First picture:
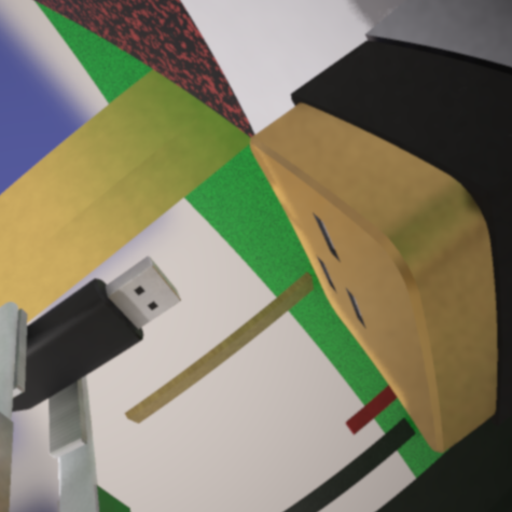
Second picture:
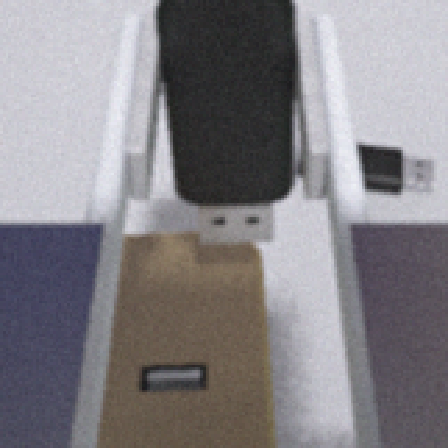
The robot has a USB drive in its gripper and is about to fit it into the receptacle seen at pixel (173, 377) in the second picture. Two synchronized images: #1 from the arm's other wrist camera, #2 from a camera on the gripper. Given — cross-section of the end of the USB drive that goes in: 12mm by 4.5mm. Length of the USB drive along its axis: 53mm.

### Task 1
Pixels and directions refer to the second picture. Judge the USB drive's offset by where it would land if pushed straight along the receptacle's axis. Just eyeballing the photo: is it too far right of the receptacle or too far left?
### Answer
It's too far right.
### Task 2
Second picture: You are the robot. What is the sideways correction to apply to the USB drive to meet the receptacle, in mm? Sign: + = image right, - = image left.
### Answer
-12.5 mm
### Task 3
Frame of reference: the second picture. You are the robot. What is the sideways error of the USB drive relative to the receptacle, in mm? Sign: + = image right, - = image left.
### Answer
+12.5 mm
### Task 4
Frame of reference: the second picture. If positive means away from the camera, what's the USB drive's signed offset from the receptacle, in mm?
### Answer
+3.6 mm
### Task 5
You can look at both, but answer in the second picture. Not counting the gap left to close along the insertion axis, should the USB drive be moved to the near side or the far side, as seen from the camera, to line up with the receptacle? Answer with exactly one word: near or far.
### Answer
near
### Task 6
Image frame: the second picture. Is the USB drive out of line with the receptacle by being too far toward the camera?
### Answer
No
